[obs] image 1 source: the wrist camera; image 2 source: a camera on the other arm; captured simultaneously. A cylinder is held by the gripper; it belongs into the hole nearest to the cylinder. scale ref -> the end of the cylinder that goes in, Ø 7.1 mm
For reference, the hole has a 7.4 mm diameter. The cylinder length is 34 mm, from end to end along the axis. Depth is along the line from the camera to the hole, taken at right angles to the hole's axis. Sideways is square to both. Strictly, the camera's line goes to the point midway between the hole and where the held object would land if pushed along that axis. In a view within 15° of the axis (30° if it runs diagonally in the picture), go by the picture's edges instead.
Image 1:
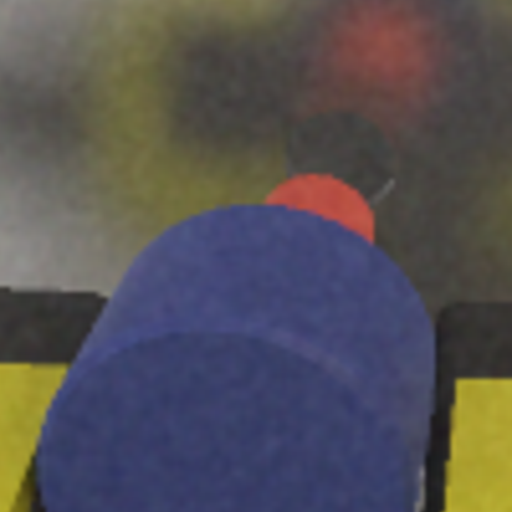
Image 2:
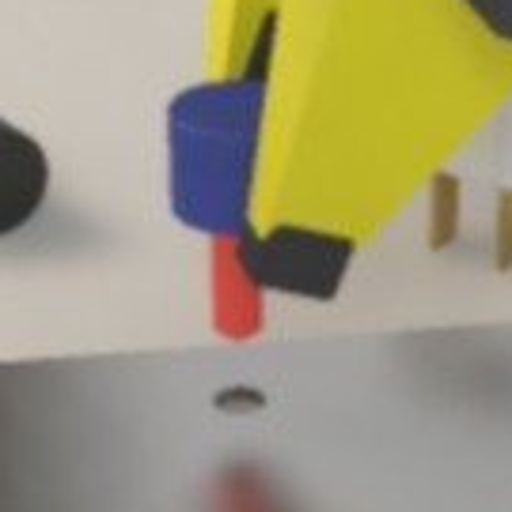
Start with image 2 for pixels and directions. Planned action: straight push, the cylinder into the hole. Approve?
Yes. It's lined up and straight, so slide it straight in.
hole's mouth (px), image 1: (339, 163)
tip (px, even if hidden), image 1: (318, 223)
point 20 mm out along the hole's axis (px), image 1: (297, 281)
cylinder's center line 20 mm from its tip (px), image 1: (268, 365)
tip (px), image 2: (238, 331)
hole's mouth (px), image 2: (240, 400)
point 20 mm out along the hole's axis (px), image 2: (237, 273)
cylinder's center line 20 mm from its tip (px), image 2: (235, 199)
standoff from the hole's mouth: 11.1 mm
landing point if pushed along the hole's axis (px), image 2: (239, 400)
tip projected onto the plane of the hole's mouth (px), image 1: (340, 163)
